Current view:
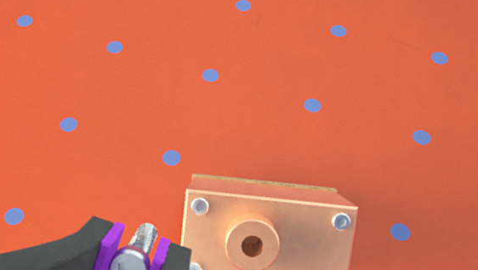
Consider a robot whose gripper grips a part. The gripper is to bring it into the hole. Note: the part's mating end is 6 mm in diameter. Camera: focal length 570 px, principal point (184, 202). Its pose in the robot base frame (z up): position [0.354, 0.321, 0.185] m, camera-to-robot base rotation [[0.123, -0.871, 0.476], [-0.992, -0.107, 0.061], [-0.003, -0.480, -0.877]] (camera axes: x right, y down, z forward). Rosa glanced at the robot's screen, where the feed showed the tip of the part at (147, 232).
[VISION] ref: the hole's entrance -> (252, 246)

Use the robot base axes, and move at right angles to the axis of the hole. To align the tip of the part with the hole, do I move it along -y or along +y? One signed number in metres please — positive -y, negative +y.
0.0319
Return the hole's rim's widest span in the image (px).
22 px
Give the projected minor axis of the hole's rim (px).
21 px
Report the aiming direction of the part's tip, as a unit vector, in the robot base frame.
[0.65, 0.02, -0.76]
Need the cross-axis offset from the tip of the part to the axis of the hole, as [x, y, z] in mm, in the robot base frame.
[-5.5, -31.9, -4.1]
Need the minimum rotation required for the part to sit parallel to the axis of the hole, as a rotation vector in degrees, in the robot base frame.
[-1, 4, -1]
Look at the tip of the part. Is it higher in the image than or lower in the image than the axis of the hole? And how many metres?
higher, 0.0099 m
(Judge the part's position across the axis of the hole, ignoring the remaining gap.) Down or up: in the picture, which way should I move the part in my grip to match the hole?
down
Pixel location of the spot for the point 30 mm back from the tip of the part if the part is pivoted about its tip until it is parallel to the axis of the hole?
(128, 257)
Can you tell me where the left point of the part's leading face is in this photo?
(137, 232)
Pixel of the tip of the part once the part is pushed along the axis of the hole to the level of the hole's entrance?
(159, 215)
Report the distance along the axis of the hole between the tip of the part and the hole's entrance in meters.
Can't tell exactly when looking along the axis: probably 0.0250 to 0.0450 m. A look from the side would settle it.
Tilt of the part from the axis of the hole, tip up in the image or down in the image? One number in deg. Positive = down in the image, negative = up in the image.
-4
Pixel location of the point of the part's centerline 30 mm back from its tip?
(130, 266)
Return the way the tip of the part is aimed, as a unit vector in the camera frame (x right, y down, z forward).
[0.07, -0.21, 0.98]
